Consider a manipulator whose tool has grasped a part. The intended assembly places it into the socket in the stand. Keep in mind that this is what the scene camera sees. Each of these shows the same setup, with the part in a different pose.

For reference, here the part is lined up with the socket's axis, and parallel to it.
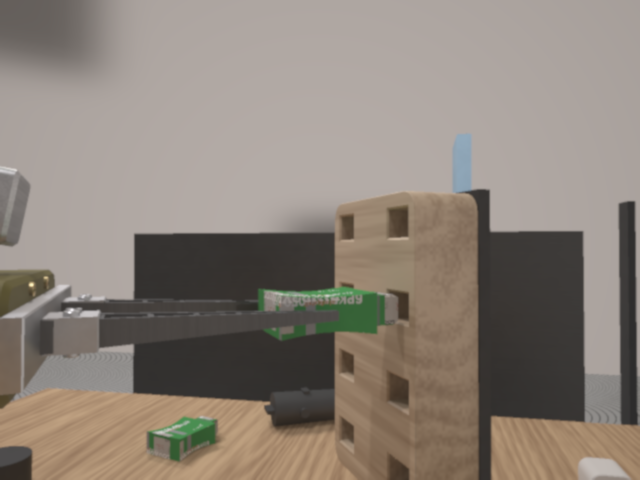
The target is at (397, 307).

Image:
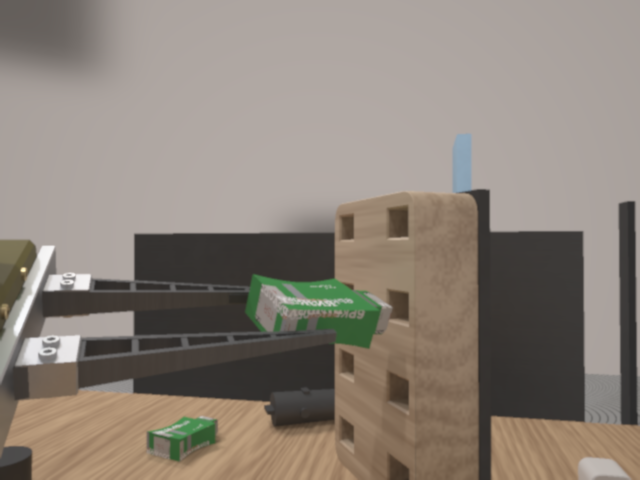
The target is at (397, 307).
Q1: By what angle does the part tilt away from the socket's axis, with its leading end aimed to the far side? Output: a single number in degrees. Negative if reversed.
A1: 11

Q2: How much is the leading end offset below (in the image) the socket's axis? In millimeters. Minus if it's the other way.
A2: 2.0
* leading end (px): (380, 312)

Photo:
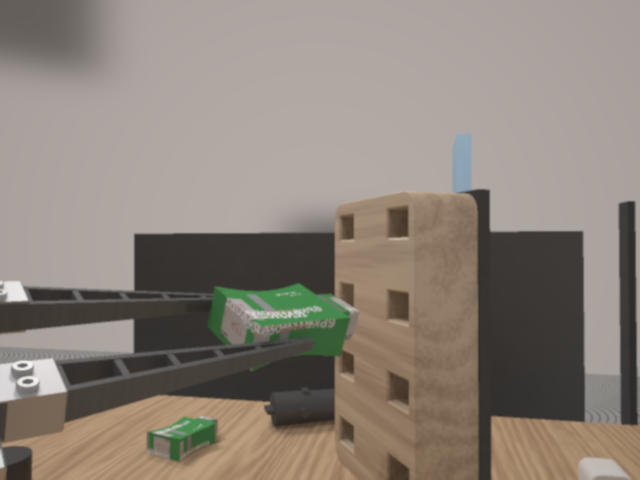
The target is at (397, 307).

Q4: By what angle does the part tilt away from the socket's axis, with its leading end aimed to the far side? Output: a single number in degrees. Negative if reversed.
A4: 18

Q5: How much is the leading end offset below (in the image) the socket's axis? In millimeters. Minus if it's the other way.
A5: 2.9
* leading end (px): (346, 315)

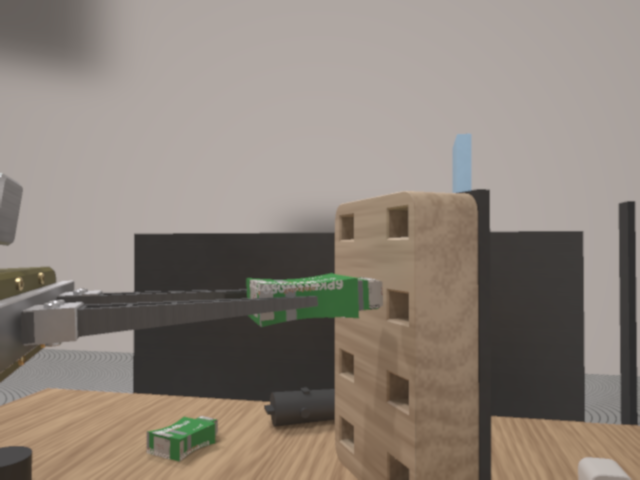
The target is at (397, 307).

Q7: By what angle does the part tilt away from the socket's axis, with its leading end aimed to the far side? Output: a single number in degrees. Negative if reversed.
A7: -5

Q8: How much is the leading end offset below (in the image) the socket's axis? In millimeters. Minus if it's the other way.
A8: -7.6
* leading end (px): (376, 292)

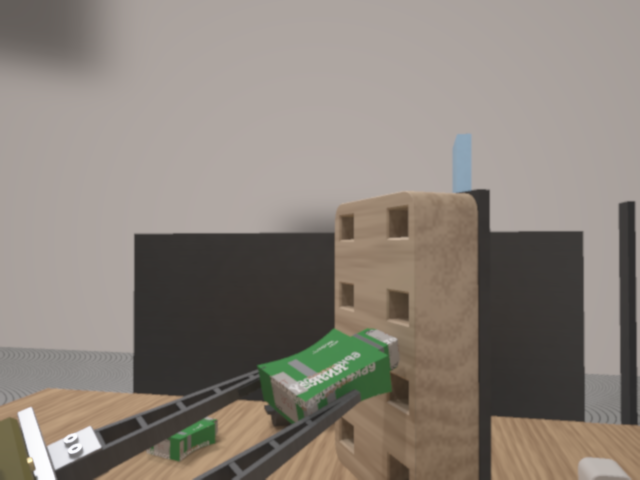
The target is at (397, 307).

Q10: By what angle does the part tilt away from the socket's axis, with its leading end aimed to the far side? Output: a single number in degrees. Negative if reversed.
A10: 9

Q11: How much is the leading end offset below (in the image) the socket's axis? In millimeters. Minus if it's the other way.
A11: 17.5
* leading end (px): (387, 344)
